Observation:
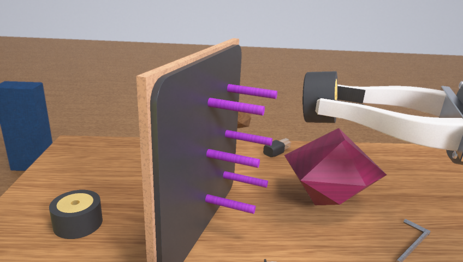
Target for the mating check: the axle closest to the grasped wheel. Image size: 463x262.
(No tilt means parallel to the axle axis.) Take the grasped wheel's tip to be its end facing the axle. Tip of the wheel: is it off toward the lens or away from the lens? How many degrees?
Away from the lens, 2.7°

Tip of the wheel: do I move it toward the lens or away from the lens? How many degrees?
Toward the lens, 2.7°

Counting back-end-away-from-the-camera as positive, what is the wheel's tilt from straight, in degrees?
-2.7 degrees

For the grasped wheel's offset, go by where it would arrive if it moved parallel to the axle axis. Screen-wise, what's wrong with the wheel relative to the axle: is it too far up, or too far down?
It's too far up on the screen.

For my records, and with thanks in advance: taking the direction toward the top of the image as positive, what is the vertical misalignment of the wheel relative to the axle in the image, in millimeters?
+1 mm

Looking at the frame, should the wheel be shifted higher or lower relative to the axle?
Lower

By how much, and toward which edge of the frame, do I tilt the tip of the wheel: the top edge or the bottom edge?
8.4° toward the top edge

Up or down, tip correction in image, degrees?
Up 8.4°
